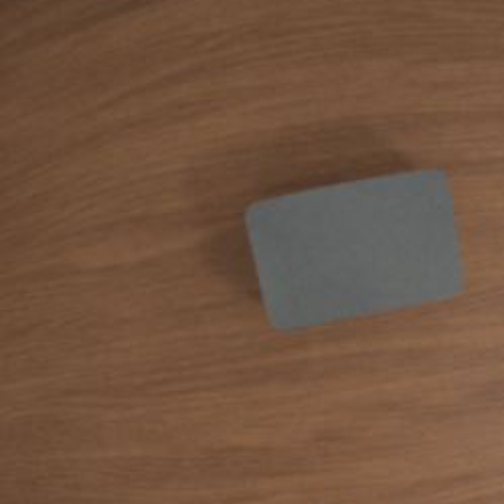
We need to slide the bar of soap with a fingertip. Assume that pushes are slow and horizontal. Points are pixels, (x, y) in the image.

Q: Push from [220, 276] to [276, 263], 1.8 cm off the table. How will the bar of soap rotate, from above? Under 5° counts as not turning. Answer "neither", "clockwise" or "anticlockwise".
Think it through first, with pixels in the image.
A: In the image, it goes mostly right.
The center of mass is at [355, 246].
The push's line passes through the center of mass.
Pushing right, through the center of mass, slides it with almost no turn.
Answer: neither
